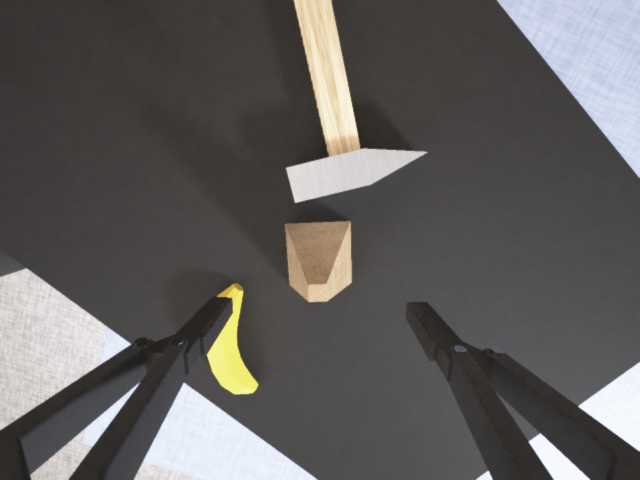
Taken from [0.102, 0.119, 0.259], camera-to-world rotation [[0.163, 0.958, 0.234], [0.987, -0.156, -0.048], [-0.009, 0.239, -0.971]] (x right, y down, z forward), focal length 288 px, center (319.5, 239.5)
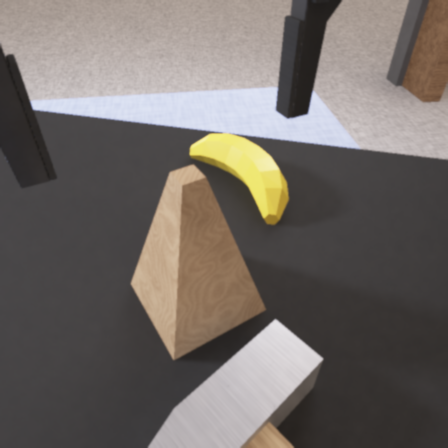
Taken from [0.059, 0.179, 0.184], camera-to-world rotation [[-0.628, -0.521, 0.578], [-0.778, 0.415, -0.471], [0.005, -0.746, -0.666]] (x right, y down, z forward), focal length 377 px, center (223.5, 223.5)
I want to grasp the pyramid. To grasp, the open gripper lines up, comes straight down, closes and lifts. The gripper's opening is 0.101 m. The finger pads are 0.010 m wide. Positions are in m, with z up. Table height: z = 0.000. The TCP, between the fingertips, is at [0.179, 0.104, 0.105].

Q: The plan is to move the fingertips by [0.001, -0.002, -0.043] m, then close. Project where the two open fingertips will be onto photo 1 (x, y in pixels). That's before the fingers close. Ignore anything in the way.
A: [248, 280] and [386, 283]

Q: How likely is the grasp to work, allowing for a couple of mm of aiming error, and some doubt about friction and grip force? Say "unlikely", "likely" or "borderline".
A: likely

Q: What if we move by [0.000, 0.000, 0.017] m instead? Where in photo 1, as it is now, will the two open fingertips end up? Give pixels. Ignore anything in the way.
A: [223, 319] and [414, 324]

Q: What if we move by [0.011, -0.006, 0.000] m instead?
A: [228, 323] and [398, 327]

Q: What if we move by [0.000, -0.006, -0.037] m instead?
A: [241, 282] and [383, 286]

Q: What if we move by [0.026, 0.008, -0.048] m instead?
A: [270, 306] and [402, 309]

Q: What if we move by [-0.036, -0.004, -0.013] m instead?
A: [219, 242] and [388, 246]

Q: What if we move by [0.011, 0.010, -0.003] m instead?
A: [254, 317] and [421, 321]

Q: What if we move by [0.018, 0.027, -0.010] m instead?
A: [285, 317] and [447, 321]

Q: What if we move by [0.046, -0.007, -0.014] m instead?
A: [245, 359] and [396, 363]
